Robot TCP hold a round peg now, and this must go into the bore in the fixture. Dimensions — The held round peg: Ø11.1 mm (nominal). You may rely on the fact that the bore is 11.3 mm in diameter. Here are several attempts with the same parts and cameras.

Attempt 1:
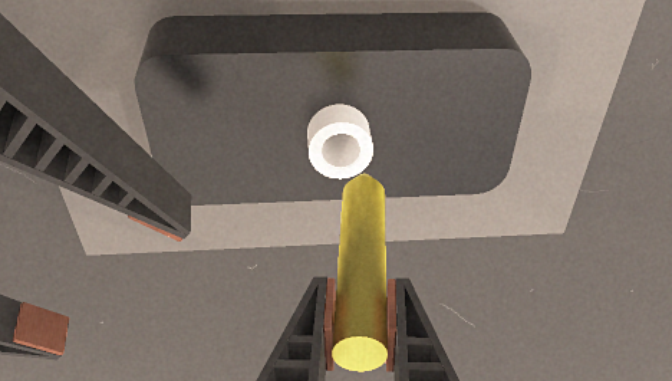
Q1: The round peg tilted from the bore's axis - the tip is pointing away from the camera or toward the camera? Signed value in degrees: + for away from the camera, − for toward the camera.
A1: 1.1
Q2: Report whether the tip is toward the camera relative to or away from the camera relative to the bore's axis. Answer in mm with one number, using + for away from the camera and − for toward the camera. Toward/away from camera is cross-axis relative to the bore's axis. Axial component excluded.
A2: -1.8

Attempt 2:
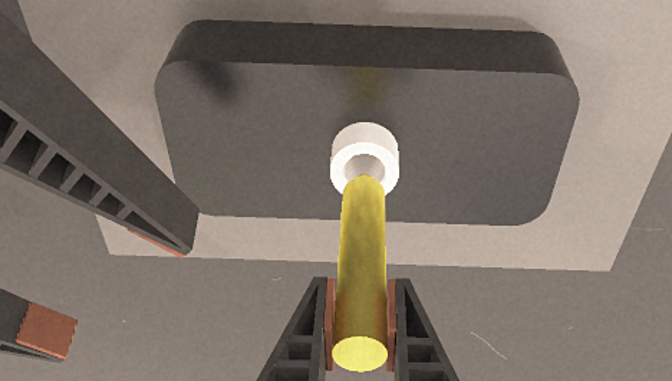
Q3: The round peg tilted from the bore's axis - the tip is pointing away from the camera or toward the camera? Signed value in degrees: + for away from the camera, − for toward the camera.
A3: 0.0
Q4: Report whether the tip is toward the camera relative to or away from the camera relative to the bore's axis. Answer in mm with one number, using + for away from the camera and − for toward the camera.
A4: 0.0

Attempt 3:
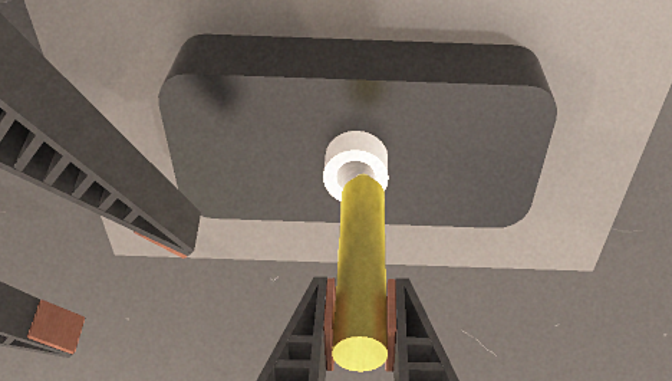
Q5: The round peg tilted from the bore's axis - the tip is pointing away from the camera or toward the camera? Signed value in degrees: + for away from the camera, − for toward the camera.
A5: 0.0
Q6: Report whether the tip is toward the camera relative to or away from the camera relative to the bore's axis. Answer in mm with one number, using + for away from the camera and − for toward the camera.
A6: -7.4

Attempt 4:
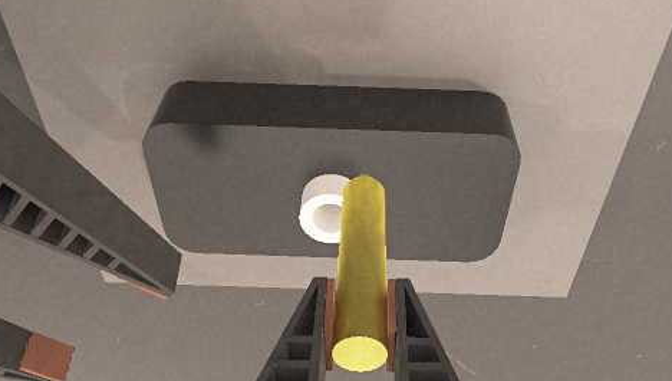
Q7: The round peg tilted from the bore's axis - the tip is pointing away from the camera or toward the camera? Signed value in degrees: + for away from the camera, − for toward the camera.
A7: 0.0
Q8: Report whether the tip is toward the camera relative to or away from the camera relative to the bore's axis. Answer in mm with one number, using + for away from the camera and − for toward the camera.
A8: -21.9

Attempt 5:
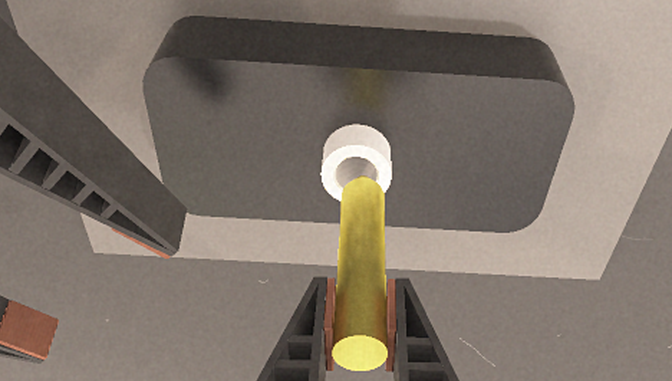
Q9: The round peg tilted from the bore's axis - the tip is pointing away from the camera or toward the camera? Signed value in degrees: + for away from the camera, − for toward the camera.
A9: 0.6
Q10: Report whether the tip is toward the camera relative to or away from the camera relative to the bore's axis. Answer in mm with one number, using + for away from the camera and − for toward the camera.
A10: 1.6

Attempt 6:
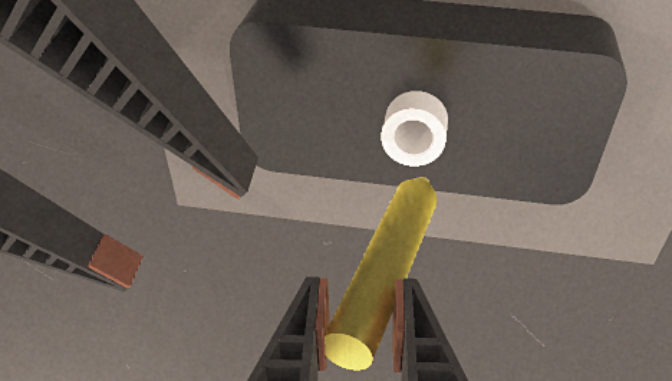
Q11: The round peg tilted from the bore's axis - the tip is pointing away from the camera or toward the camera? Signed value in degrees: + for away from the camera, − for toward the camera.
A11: -1.2
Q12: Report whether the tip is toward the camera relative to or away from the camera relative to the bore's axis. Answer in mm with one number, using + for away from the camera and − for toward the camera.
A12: -0.7

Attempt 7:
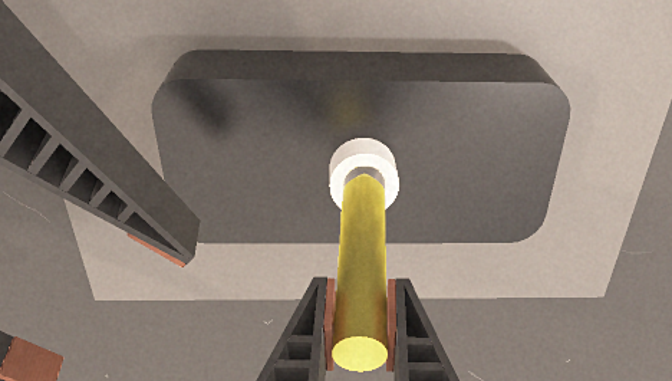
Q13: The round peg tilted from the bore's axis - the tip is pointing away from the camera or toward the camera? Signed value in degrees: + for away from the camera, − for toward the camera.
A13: -7.9
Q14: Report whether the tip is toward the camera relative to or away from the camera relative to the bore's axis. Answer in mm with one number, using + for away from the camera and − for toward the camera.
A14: -2.2
